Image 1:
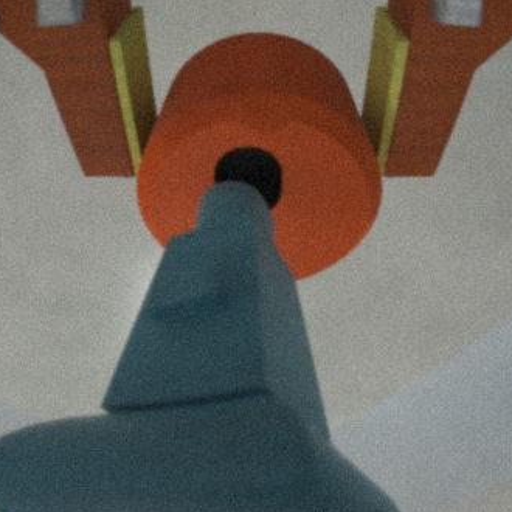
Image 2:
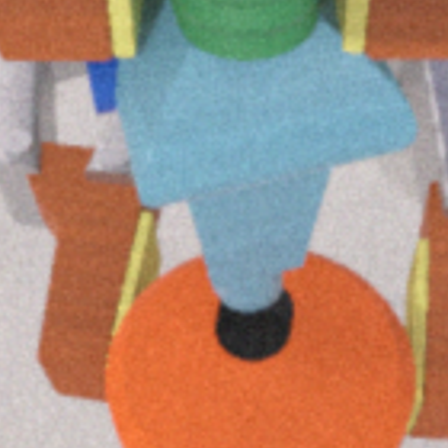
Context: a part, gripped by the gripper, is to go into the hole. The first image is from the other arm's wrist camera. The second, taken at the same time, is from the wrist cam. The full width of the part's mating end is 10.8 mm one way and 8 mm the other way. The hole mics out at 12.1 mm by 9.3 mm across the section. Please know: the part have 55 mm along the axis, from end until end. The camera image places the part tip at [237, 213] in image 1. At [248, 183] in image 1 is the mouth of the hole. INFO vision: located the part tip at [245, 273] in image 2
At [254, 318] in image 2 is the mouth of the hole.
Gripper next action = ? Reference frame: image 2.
Twist the part 24° clockwise, as seen from its rear end. Move the part 1.0 mm to the right and 1.5 mm nearer to the camera. Then slide it straight in.

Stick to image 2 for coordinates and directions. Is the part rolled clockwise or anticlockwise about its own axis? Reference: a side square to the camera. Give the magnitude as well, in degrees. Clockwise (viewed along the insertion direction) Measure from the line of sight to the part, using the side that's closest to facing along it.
14° anticlockwise
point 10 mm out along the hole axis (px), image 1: [246, 234]
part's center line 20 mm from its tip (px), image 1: [229, 358]
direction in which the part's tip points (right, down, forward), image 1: [0.00, -0.55, 0.83]
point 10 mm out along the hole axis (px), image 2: [253, 273]
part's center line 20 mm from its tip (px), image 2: [241, 161]
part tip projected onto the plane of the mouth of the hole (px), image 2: [246, 307]
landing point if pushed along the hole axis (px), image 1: [239, 175]

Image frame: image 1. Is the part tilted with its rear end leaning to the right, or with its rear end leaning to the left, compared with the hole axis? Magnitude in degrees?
0°

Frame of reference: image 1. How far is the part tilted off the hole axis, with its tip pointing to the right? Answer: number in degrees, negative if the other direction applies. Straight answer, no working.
0
